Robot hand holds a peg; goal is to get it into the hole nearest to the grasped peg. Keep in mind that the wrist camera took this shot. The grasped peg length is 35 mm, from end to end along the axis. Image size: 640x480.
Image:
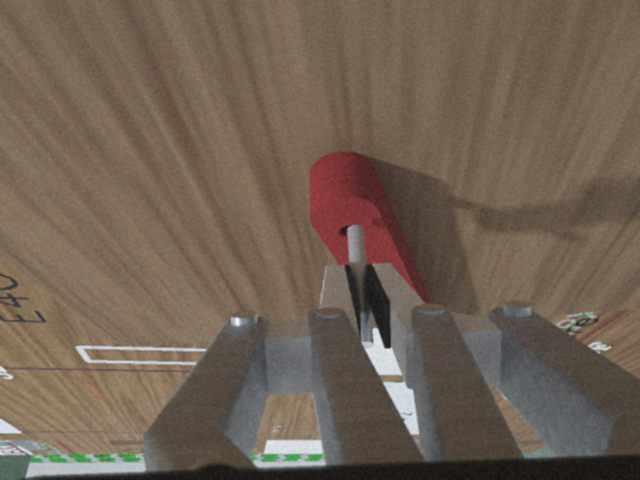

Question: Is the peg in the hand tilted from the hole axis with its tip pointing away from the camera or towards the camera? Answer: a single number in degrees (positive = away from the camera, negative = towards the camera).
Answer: 0.0
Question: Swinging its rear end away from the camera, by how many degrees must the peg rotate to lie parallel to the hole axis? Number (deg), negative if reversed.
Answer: 0.0
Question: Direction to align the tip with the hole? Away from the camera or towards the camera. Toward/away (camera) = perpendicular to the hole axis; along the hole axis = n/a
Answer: away
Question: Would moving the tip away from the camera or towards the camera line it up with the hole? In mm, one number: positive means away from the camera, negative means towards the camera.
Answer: 8.7
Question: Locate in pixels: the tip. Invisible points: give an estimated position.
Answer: (355, 229)
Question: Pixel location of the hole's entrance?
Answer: (349, 232)
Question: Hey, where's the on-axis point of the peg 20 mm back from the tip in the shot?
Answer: (360, 291)
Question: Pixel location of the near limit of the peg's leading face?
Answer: (355, 225)
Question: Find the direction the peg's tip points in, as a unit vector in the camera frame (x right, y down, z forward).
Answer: [-0.03, -0.83, 0.55]
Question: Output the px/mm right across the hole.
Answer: 3.2
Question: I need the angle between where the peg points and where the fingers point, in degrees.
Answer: 46.7
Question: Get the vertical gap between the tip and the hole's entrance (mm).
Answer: 5.2
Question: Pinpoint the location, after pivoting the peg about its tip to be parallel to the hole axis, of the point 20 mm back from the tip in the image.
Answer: (360, 291)
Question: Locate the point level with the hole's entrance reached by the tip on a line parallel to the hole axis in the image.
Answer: (354, 215)
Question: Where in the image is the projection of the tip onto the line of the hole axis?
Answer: (350, 246)
